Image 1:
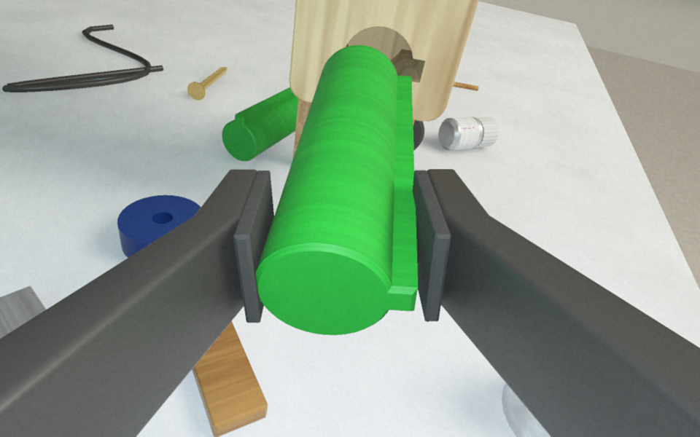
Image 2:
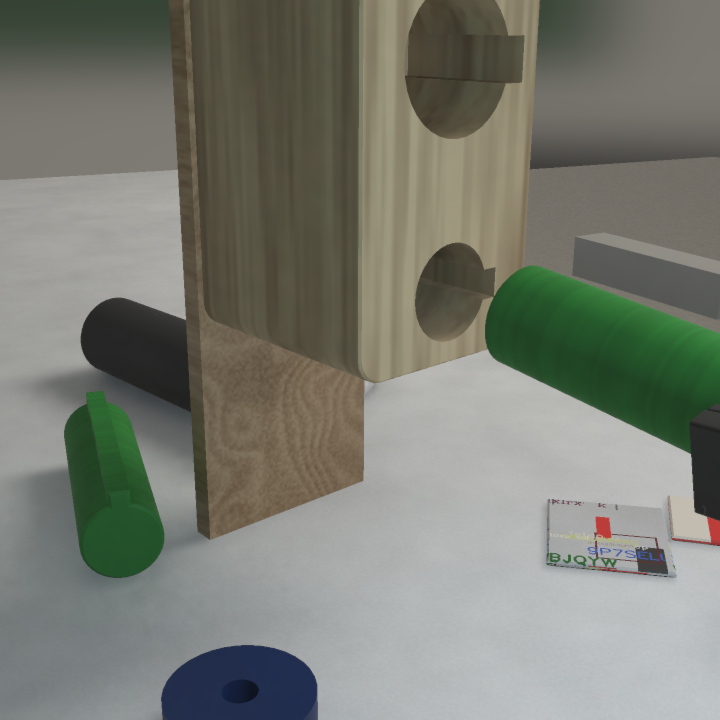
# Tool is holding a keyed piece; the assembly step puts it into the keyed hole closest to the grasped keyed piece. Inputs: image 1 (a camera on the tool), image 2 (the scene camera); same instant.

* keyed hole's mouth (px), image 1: x=377, y=64
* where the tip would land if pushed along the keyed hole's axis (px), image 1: x=360, y=56
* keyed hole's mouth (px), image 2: x=451, y=292

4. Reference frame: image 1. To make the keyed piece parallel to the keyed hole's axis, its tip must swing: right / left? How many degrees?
3.2 deg left

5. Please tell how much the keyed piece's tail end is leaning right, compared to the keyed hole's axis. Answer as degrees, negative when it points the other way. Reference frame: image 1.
-3.2
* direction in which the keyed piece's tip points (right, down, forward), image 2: [-0.63, -0.35, 0.69]
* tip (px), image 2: x=518, y=314
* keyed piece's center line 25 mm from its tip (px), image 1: x=351, y=127
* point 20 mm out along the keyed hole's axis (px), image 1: x=378, y=85
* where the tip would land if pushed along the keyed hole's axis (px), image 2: x=433, y=290

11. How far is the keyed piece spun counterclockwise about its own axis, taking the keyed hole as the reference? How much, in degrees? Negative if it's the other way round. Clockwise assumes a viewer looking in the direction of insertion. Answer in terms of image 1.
+8.9

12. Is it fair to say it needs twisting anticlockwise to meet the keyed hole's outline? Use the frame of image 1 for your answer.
No
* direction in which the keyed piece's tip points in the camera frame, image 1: [0.09, -0.66, 0.75]

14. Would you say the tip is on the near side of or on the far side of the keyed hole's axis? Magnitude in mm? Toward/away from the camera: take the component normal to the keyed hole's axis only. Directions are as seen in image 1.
3 mm to the near side
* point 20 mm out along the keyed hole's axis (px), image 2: x=517, y=310
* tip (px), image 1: x=359, y=82

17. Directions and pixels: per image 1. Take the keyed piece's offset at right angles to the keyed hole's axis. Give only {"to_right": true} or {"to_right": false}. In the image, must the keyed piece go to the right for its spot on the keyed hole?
{"to_right": true}

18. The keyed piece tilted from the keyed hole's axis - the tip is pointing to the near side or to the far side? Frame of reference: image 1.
near side

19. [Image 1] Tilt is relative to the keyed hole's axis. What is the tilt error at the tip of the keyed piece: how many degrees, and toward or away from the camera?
5.2° toward the camera
